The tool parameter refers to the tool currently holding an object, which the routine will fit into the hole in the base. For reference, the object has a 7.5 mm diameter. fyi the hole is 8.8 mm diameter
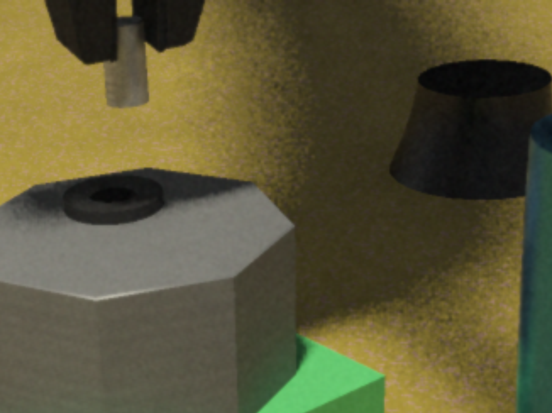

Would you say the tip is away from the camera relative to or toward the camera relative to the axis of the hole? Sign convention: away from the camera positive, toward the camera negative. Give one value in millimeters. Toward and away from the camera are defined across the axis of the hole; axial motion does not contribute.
-9.0
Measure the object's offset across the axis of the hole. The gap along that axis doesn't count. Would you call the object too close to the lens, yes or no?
Yes
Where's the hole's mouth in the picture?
[112, 193]
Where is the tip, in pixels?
[127, 101]
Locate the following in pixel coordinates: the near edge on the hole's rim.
[113, 201]
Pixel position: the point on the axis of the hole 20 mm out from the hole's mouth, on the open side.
[104, 89]
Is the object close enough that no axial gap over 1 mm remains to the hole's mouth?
no
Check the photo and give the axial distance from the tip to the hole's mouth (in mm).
20.1
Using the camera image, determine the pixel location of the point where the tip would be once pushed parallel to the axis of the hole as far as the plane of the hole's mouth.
[135, 208]
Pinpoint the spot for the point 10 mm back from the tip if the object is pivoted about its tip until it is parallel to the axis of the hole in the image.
[124, 45]
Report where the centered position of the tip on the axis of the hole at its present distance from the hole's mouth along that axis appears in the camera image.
[104, 88]
